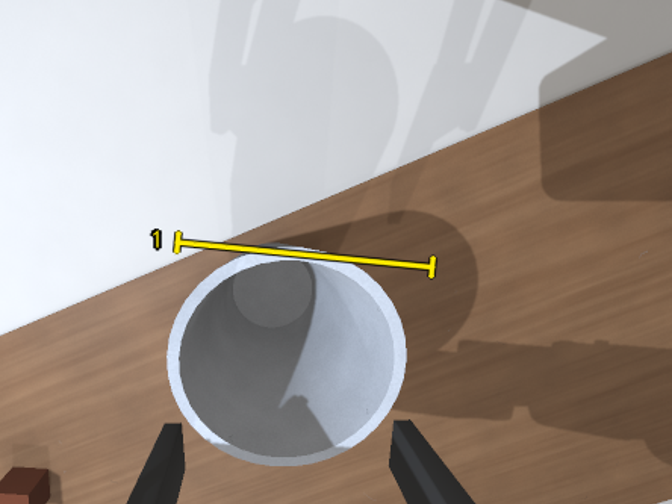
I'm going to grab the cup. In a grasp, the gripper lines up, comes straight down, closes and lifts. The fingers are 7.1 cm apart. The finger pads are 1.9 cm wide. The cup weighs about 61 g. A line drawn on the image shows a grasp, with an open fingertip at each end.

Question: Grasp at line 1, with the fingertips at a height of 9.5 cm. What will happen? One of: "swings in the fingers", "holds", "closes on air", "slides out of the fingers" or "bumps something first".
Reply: slides out of the fingers
